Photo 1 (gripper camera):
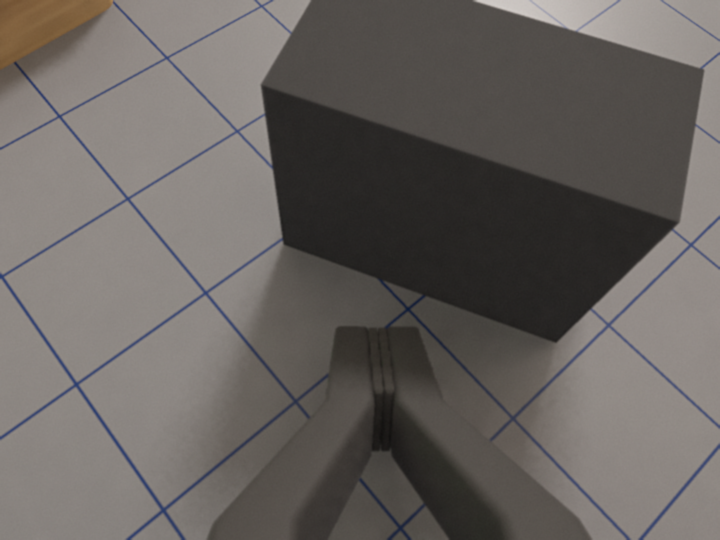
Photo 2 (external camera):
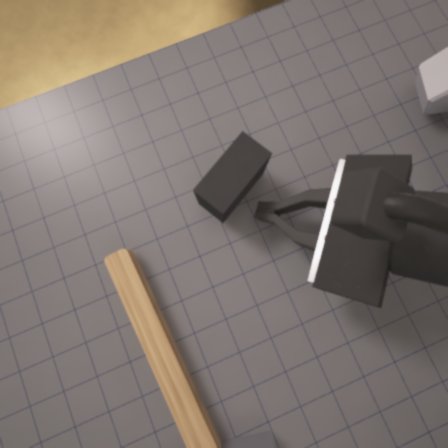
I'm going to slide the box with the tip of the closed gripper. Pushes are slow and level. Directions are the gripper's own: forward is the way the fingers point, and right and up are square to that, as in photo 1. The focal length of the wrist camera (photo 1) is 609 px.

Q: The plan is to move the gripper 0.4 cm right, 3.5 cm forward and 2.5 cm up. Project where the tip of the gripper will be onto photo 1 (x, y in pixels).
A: (388, 193)

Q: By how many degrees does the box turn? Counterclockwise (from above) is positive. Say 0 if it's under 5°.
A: -29
